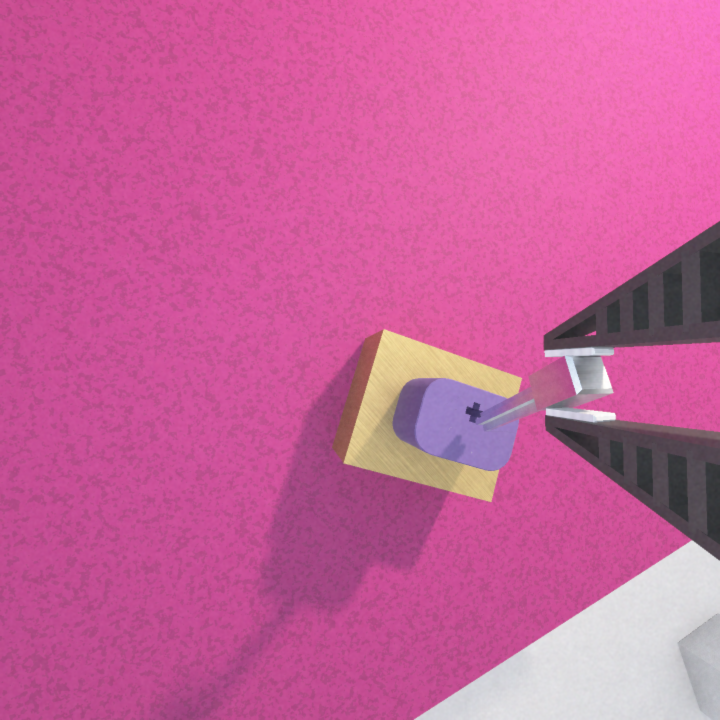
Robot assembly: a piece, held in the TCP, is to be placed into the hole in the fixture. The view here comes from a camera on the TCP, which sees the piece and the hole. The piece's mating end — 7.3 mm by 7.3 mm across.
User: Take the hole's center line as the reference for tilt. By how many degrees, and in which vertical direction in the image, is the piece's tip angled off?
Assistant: 17.7° down
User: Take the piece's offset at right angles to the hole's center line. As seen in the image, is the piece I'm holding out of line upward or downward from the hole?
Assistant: downward
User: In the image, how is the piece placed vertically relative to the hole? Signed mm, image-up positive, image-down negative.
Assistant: -3.1 mm
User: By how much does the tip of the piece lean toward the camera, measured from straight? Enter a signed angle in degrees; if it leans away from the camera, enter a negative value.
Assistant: -7.7°
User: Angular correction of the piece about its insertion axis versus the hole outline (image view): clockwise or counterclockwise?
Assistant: clockwise
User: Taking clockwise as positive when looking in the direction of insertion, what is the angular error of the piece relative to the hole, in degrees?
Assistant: -18.4°
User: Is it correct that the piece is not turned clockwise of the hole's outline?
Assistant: Yes
